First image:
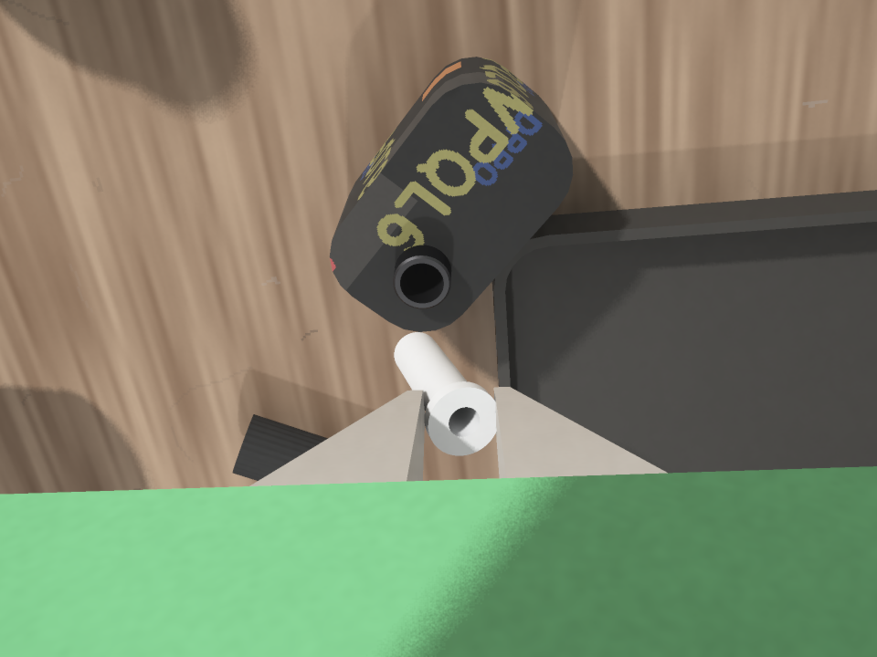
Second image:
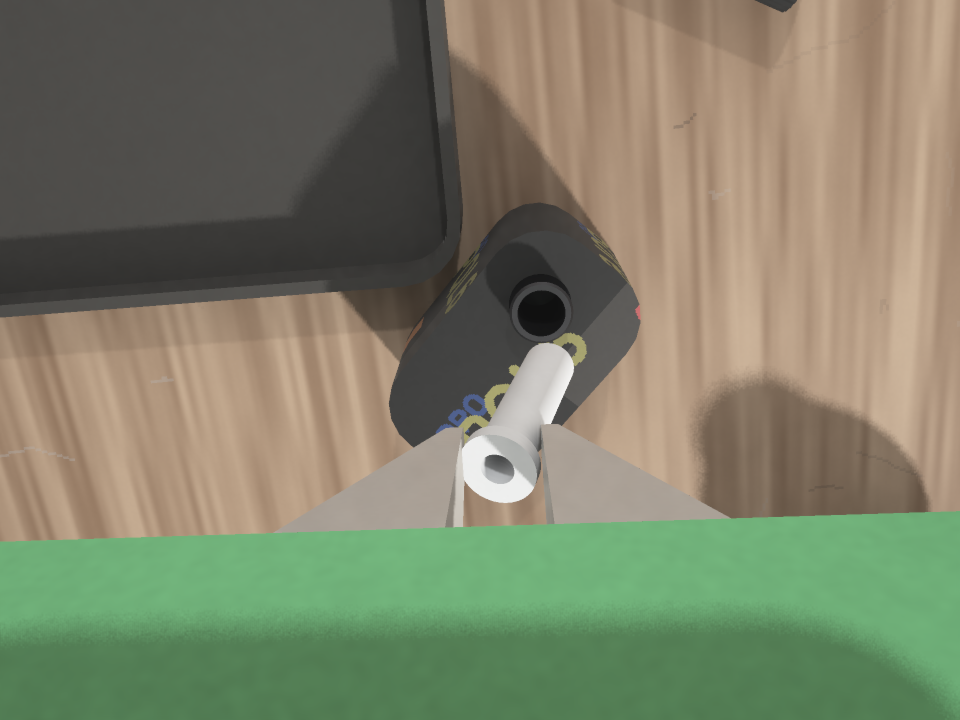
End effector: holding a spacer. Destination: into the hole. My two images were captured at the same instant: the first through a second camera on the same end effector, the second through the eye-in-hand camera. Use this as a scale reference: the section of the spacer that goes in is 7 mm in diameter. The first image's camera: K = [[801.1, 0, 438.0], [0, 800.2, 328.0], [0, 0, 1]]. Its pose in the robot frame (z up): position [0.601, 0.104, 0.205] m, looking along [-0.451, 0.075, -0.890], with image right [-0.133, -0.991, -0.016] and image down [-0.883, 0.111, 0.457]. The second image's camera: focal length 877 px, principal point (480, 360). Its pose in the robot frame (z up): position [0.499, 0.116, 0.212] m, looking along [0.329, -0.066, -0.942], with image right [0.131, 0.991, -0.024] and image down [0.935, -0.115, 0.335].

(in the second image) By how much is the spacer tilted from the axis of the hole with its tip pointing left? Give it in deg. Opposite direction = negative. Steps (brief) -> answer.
Tip at (549, 365)
20 mm back along its center line: (511, 440)
If it were straight, that would be at (557, 422)
The difference has a component of 48.9 px left
At about 8.3 px/mm, that's 48.9 / 8.3 = 5.9 mm
Its tail end leans asin(5.9 / 20) = 17° that way, so its tip points right
Final answer: -17

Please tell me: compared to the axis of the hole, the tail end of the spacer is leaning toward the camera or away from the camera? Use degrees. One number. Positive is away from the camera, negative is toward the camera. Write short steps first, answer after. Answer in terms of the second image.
Tip at (549, 365)
20 mm back along its center line: (511, 440)
If it were straight, that would be at (557, 422)
The difference has a component of 15.4 px away from the camera
At about 7.59 px/mm, that's 15.4 / 7.59 = 2.0 mm
Its tail end leans asin(2.0 / 20) = 6° that way, so its tip points toward the camera
Final answer: 6
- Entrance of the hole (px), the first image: (421, 283)
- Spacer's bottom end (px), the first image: (416, 353)
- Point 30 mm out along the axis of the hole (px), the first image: (415, 363)
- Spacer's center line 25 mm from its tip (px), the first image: (461, 418)
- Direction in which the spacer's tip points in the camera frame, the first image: [-0.26, -0.30, 0.92]
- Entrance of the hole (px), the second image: (541, 313)
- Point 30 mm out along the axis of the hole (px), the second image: (550, 375)
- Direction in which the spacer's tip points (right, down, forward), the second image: [0.30, -0.46, 0.84]
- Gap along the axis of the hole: 26.3 mm
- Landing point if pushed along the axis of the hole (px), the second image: (541, 312)
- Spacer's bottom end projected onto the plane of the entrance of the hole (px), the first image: (421, 284)
